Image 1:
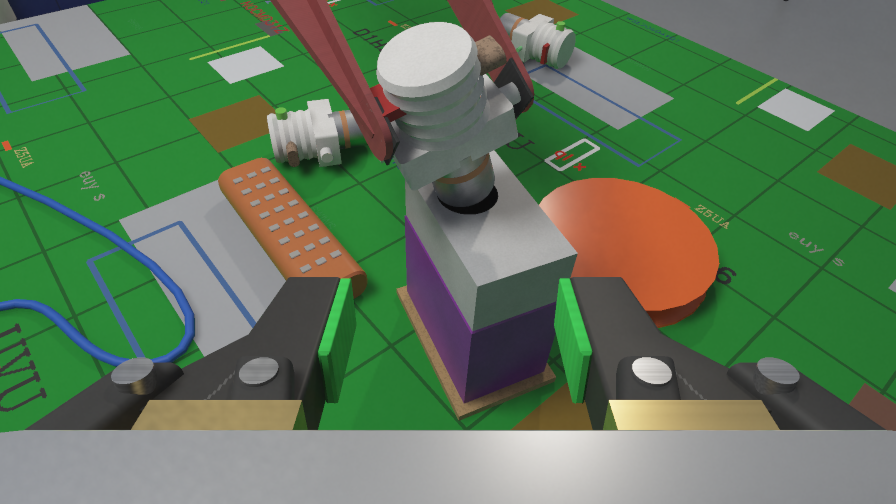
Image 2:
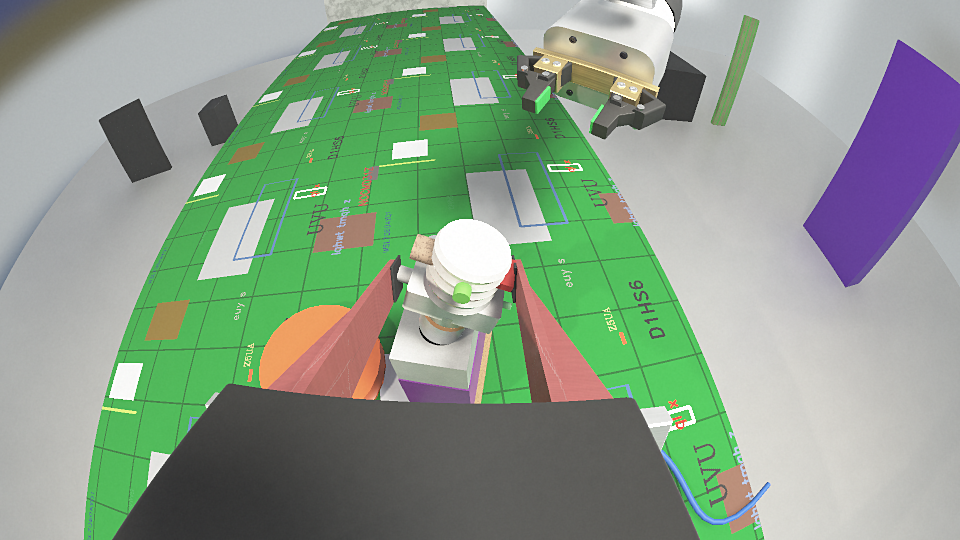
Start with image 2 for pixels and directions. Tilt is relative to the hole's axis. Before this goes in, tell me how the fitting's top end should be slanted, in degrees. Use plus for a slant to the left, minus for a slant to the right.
+17°
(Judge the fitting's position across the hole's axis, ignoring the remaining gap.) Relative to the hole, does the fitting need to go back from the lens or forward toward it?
Back from the lens, 1.9 mm.
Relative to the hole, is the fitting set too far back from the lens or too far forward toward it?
Too far forward toward the lens, 1.9 mm.
